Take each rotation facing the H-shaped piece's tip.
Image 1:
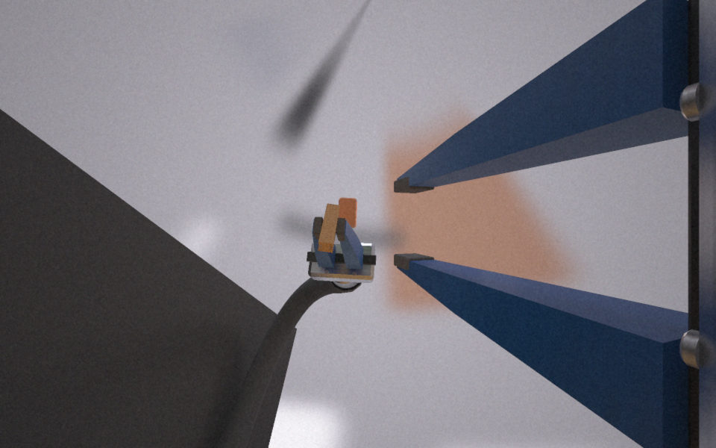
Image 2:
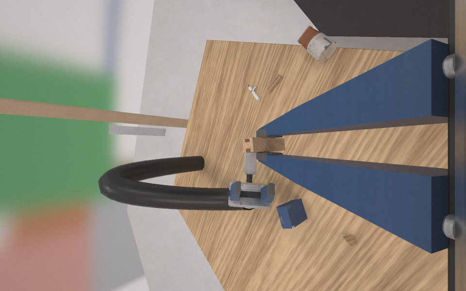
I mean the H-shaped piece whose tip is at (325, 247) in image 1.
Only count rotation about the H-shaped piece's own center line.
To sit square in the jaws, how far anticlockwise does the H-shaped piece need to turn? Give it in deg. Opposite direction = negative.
8
